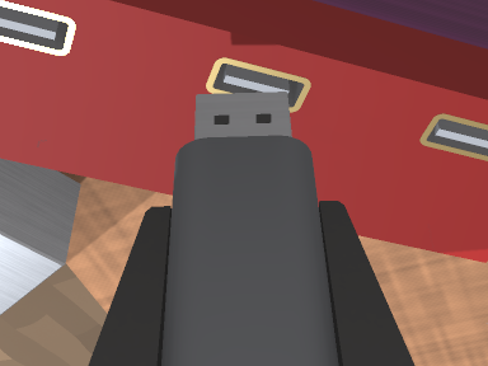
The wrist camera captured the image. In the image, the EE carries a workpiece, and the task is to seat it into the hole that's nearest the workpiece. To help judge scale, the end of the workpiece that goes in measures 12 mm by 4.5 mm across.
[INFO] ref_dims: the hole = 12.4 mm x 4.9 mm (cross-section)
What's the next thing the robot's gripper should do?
Swing the workpiece's back end 3.4° away from the camera, pivoting on its tip. Turn it 19.6° clockwise, as seen from its back end. Move the workpiece 2.3 mm right and 3.6 mm away from the camera. Then push it straight in.
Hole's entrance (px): [258, 85]
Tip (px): [242, 105]
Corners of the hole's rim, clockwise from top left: [222, 62], [305, 83], [293, 107], [211, 87]
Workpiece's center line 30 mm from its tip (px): [247, 283]
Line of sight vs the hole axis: 40.3°
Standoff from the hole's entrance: 8.3 mm
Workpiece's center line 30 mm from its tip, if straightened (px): [243, 294]
